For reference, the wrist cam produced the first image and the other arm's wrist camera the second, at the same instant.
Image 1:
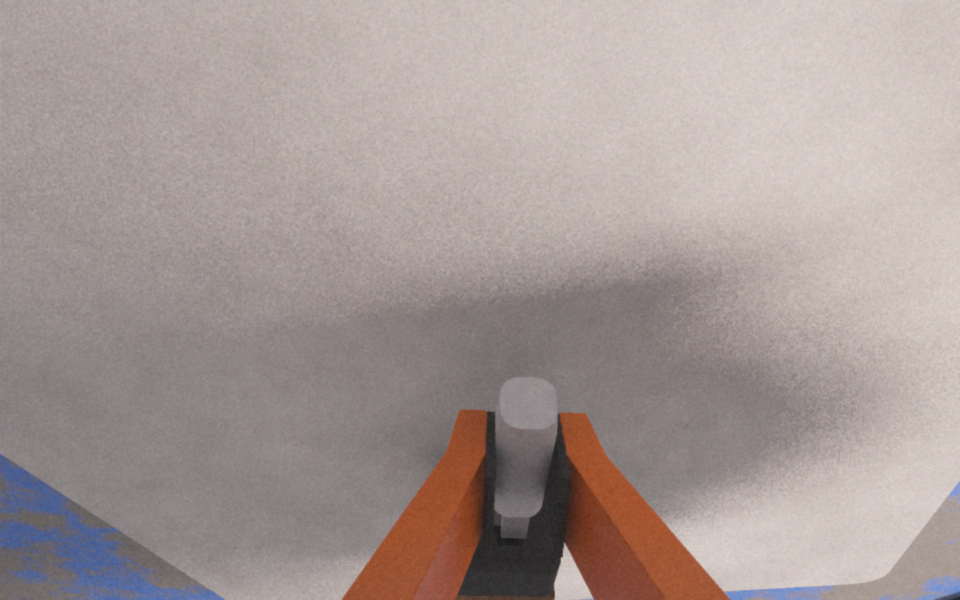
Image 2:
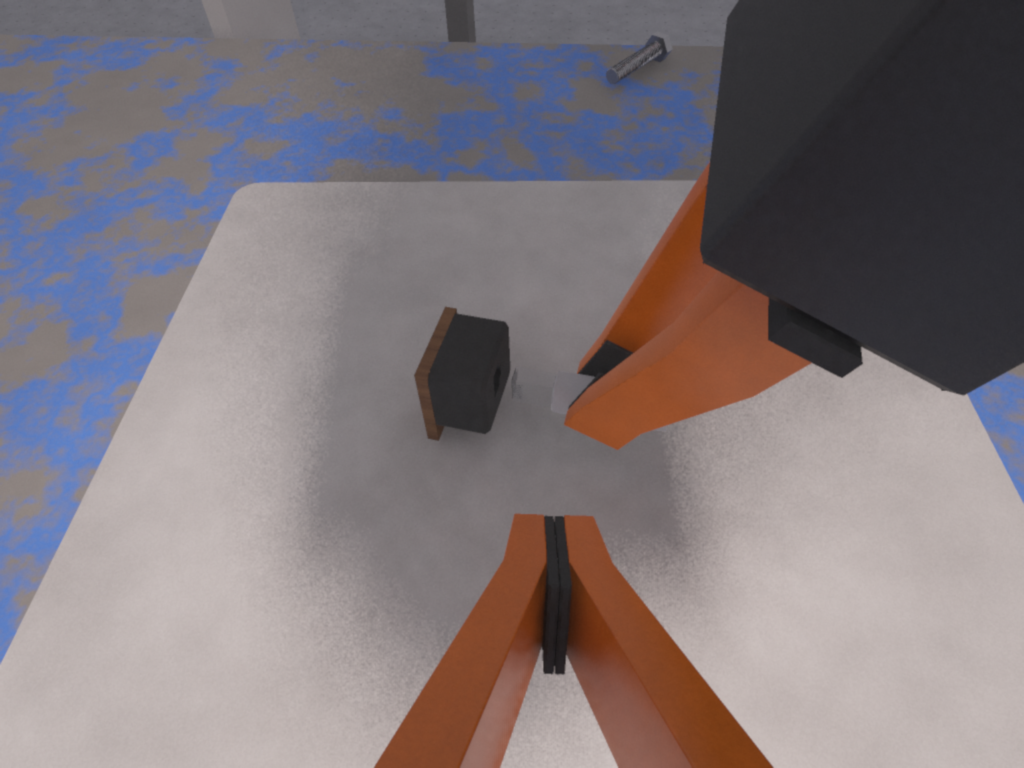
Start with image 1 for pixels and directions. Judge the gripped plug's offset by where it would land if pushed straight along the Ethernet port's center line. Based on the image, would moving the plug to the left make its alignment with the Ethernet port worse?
No
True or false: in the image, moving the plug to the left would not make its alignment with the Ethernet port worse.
True
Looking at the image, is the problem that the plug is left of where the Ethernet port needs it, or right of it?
It's right of it.
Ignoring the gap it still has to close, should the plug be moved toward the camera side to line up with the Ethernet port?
No
